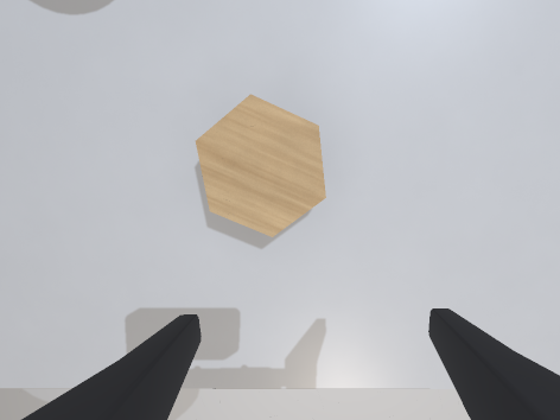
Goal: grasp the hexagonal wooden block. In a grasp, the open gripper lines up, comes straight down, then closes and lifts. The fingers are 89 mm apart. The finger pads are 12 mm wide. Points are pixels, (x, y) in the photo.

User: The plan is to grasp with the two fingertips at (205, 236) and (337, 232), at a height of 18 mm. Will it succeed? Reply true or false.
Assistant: false
